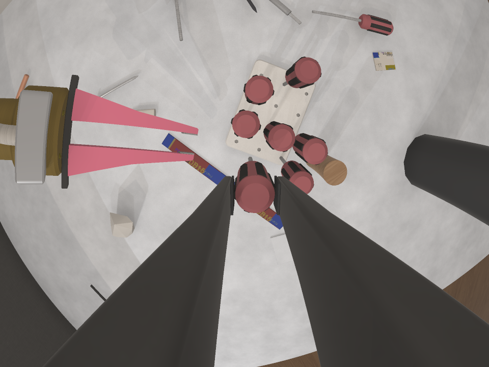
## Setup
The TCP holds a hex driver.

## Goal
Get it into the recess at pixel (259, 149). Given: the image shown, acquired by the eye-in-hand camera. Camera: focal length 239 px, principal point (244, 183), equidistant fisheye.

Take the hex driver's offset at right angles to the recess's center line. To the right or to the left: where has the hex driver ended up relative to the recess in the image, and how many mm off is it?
To the left, 11.9 mm
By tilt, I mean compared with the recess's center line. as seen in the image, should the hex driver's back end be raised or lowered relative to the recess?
it should be lowered.
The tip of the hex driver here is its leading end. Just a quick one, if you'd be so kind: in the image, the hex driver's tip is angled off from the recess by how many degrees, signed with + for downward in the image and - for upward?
+2°
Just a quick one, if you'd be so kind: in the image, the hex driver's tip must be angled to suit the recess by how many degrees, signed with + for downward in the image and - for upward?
-2°
